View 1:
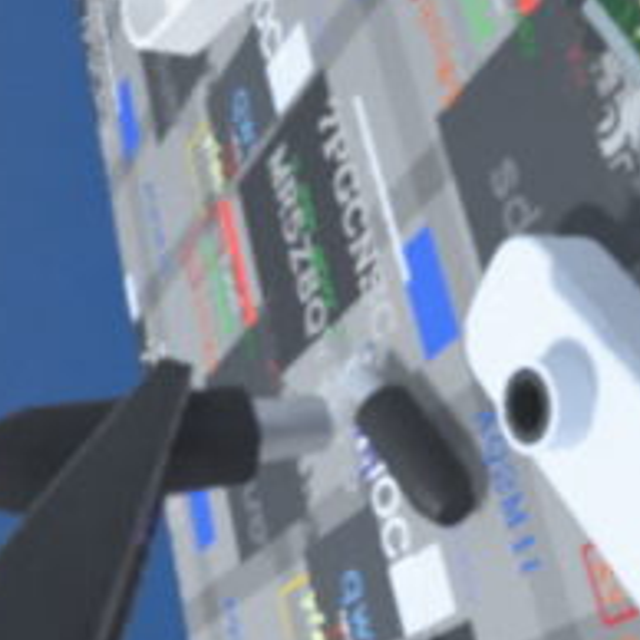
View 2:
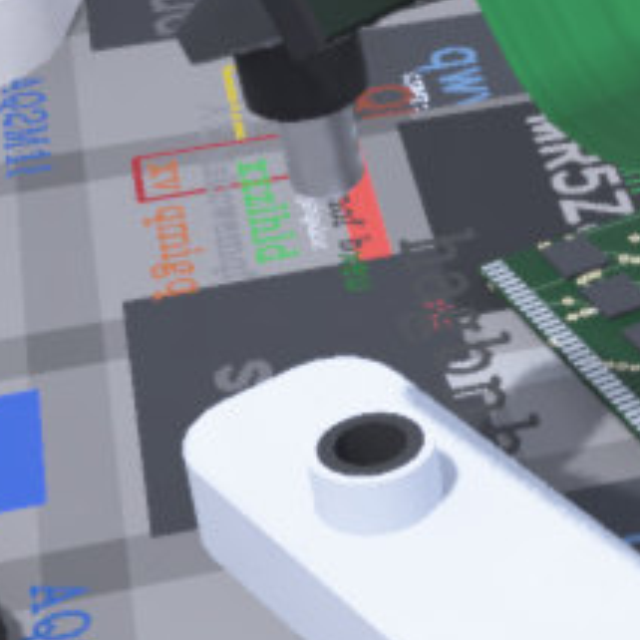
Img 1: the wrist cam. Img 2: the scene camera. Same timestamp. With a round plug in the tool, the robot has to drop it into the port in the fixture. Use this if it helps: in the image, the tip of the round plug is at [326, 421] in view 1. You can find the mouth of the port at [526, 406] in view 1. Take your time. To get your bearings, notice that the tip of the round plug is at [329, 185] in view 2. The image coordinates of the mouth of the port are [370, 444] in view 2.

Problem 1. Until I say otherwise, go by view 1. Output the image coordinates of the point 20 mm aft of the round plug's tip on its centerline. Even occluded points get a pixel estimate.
[200, 439]
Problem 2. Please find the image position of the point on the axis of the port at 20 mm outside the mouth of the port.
[432, 413]
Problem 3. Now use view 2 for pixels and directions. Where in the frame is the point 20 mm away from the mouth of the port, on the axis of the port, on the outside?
[351, 317]
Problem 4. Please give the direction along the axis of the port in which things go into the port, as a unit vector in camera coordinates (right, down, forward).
[0.02, 0.83, 0.55]
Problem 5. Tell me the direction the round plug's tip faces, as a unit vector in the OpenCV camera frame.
[0.08, 0.80, 0.60]
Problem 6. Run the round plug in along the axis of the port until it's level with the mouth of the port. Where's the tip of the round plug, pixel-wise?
[370, 444]
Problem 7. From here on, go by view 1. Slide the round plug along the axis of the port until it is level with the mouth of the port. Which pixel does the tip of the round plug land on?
[526, 406]
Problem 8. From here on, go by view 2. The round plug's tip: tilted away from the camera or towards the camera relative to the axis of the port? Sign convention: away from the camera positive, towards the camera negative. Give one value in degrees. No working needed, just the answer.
+2
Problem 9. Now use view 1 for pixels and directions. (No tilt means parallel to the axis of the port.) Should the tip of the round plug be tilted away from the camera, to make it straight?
Yes
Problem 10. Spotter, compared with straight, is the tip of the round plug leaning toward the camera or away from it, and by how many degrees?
Toward the camera, 3°
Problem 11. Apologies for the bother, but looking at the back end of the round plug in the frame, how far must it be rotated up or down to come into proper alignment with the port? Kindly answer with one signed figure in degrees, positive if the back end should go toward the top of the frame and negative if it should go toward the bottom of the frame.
+3°
